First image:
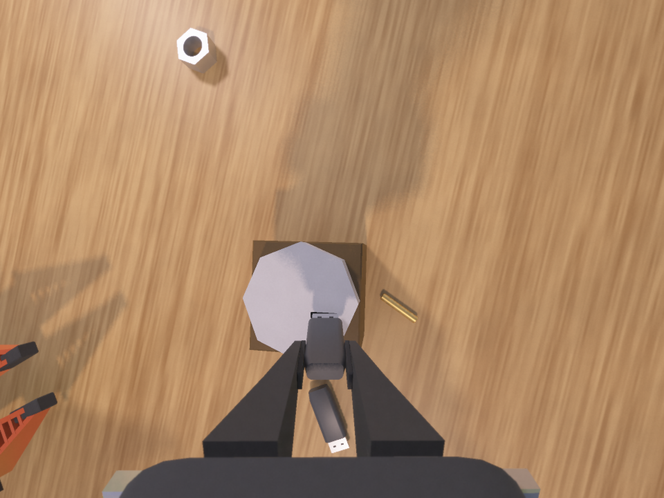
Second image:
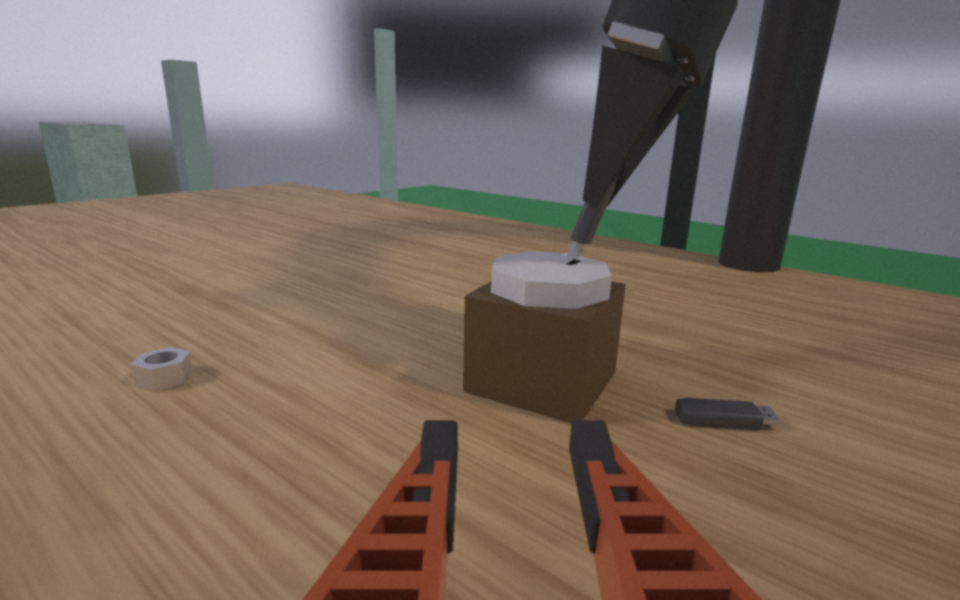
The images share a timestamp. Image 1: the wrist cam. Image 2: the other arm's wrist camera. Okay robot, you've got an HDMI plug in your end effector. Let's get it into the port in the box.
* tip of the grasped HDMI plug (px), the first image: (325, 317)
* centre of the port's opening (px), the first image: (323, 317)
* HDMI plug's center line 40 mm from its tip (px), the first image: (325, 360)
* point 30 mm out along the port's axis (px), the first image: (312, 329)
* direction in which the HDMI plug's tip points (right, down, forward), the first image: [-0.02, -0.25, 0.97]
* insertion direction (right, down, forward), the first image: [0.15, 0.01, 0.99]
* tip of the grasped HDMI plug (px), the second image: (574, 256)
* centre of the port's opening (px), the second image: (573, 262)
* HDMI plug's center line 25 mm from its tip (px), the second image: (591, 214)
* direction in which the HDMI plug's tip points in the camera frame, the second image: [-0.33, 0.90, 0.28]
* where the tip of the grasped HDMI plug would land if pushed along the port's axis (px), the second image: (573, 261)
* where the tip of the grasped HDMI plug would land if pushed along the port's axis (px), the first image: (326, 316)
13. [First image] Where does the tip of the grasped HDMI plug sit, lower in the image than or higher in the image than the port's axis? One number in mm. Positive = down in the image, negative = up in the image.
-0.6
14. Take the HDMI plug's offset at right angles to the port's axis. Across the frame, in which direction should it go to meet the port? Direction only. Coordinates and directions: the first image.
left
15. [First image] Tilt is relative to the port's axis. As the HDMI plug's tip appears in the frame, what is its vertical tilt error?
Tip tilted up
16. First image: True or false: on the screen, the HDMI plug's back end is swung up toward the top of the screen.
False
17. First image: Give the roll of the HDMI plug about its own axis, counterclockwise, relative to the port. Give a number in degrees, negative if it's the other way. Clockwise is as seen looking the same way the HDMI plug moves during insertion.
0
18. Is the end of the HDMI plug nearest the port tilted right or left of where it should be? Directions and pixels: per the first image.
left
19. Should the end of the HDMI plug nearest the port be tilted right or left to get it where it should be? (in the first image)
right
